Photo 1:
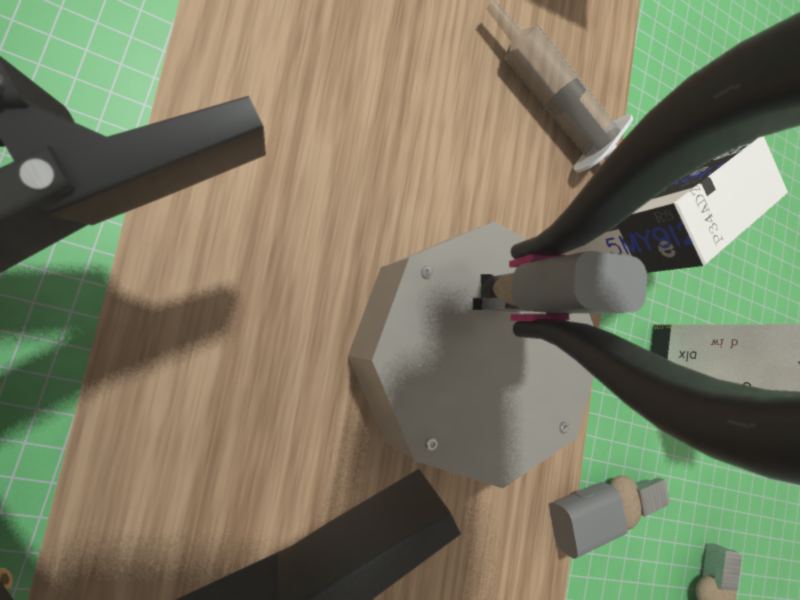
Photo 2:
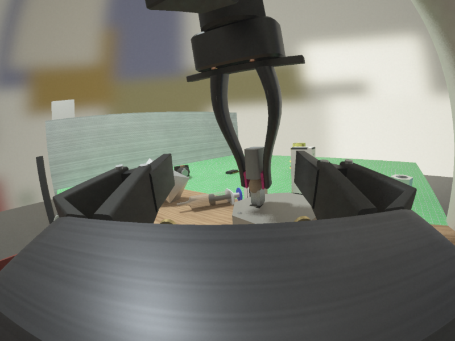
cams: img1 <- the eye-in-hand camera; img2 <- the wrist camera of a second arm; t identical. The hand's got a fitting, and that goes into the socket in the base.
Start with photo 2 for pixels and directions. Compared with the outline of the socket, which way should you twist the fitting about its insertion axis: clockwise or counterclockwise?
Twist it counterclockwise.
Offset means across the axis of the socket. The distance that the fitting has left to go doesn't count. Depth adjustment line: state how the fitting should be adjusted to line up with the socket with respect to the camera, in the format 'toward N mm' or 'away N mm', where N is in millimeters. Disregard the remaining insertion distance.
toward 2.3 mm
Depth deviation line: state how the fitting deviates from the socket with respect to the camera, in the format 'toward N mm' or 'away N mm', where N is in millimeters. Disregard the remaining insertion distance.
away 2.3 mm
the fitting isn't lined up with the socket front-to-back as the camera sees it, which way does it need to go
forward, toward the camera
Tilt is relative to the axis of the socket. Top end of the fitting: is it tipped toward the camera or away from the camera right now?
toward
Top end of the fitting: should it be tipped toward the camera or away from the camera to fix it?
away
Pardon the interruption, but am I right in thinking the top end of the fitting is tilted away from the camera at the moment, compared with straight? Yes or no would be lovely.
No
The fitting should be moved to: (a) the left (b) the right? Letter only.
a
